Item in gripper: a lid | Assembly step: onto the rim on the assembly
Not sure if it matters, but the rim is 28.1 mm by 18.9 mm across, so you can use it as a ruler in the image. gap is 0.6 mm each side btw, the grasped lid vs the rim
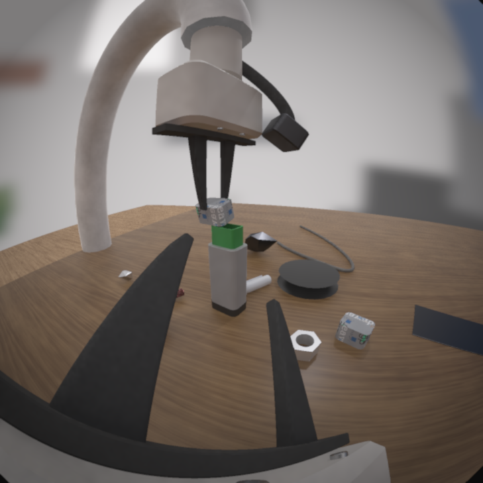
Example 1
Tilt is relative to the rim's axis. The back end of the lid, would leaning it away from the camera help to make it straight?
Yes
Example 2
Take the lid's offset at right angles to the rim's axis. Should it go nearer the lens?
Yes
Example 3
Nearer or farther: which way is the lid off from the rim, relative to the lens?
Farther
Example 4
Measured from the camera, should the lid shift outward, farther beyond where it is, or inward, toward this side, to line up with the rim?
Inward
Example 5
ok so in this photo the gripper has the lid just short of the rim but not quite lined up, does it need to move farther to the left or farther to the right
farther to the right
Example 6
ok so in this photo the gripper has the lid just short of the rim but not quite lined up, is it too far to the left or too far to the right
too far to the left
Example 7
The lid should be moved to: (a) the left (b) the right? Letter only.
b
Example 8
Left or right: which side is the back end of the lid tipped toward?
Left
